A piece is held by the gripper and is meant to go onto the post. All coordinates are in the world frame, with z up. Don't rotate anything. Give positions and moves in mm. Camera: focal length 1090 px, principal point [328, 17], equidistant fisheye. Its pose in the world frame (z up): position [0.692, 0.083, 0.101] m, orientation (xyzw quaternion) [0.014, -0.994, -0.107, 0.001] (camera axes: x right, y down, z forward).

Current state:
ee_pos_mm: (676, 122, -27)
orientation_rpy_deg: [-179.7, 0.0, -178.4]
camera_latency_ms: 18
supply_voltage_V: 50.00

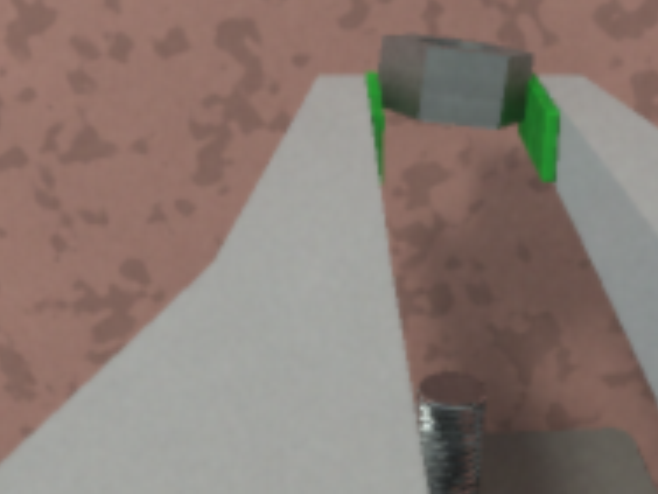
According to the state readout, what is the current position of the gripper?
(676, 122, -27)
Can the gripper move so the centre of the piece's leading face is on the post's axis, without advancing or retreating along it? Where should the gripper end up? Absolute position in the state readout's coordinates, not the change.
(673, 122, -32)
